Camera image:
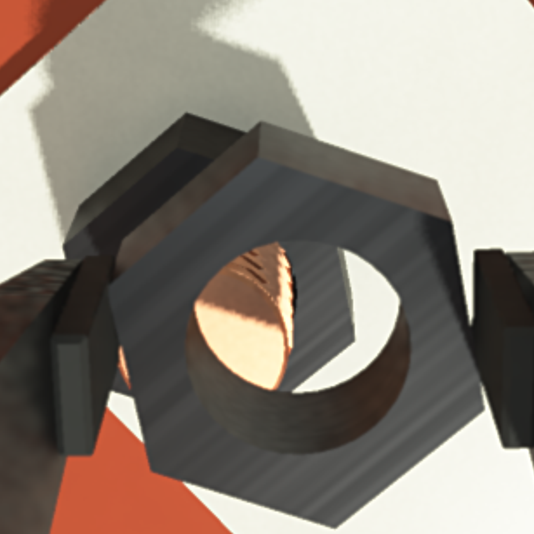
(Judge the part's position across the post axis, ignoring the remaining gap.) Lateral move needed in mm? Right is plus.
-7.6 mm
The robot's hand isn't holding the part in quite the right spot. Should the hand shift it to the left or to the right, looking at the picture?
It should shift it to the left.
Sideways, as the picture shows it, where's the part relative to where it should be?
Too far right
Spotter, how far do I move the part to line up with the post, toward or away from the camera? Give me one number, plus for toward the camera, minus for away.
-9.1 mm
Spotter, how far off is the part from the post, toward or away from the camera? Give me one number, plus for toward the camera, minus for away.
+9.1 mm
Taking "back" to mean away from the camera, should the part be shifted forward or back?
back
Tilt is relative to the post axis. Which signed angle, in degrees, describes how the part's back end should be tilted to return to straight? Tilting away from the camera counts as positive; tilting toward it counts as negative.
+3.2°
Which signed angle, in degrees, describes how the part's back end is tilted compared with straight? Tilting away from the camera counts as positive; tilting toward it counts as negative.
-3.2°
